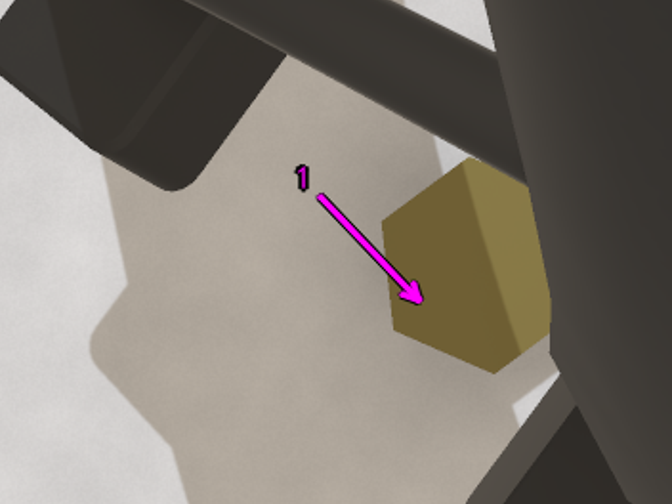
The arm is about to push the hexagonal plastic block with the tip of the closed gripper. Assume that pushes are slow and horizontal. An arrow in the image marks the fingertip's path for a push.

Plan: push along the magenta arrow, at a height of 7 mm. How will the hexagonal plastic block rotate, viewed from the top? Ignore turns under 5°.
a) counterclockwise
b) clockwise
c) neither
a
